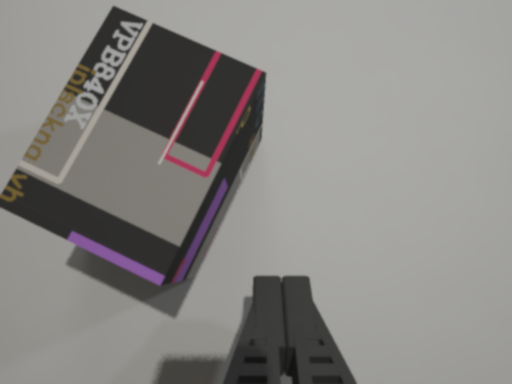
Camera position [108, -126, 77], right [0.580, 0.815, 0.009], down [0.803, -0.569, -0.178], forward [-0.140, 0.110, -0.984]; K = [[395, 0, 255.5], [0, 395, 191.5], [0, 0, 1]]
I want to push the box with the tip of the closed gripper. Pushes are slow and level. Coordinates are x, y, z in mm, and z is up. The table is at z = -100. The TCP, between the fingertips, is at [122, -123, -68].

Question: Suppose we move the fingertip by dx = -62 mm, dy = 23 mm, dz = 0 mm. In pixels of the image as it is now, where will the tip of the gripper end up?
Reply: [234, 121]

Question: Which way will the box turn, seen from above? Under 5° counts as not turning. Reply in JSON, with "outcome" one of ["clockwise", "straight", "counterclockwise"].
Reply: {"outcome": "counterclockwise"}

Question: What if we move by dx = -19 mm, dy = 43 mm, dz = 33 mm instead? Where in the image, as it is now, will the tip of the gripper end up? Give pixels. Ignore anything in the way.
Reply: [368, 156]

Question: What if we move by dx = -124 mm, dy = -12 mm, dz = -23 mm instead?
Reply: [95, 75]
